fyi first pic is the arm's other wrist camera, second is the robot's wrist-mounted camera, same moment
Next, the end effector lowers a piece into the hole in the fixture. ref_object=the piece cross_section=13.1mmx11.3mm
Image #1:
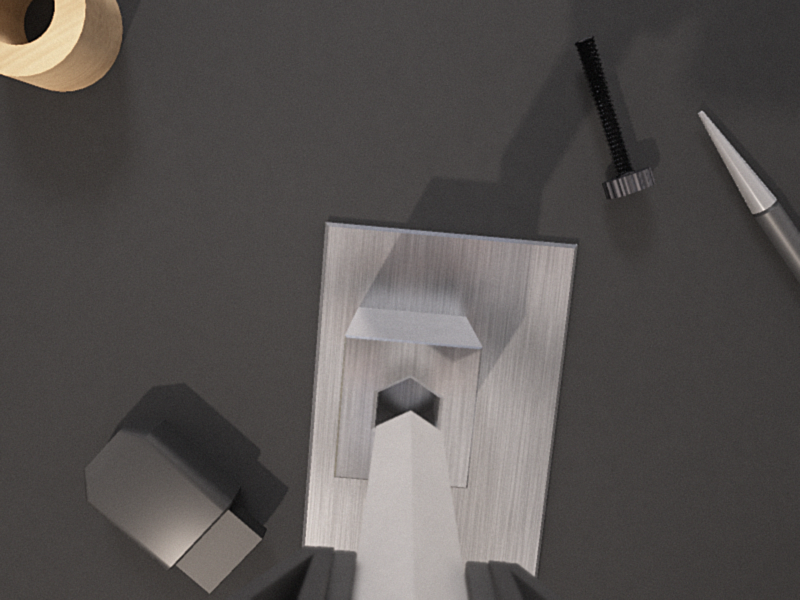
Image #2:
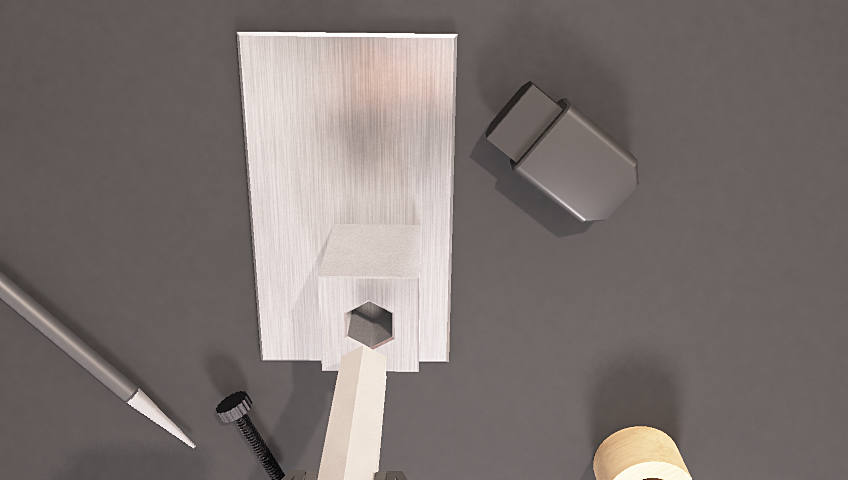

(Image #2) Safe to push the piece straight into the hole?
Yes. It's lined up and straight, so push it straight in.
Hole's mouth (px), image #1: (407, 413)
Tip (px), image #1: (407, 447)
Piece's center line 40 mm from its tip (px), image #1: (407, 564)
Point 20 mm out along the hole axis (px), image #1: (407, 446)
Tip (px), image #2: (363, 367)
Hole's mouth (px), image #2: (369, 325)
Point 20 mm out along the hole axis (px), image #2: (364, 362)
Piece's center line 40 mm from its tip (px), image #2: (350, 467)
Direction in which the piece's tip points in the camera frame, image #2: [0.00, -0.37, 0.93]
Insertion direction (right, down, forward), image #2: [0.00, -0.37, 0.93]
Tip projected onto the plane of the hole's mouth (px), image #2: (369, 327)
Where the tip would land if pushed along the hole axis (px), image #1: (407, 411)
